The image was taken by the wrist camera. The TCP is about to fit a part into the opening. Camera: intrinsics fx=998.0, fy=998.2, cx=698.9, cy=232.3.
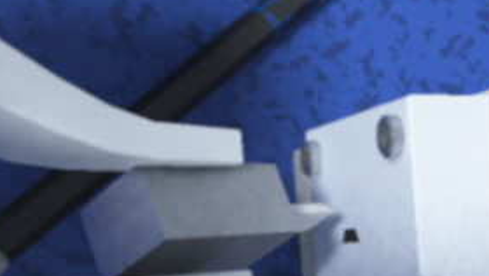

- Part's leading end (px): (318, 215)
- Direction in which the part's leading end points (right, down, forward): [0.46, -0.05, 0.89]
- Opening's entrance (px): (350, 235)
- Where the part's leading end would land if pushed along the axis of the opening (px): (349, 214)
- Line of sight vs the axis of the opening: 71.2 degrees
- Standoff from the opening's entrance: 0.0050 m
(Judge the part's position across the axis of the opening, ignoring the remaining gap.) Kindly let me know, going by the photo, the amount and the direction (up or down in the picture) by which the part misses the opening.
Up, 3.6 mm
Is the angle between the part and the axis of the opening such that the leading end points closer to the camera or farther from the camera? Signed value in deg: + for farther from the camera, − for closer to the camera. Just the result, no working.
+24.7
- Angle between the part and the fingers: 13.9 degrees
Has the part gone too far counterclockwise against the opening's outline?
Yes
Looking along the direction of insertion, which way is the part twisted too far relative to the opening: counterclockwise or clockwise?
counterclockwise
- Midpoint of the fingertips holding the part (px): (213, 220)
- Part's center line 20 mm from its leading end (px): (210, 220)
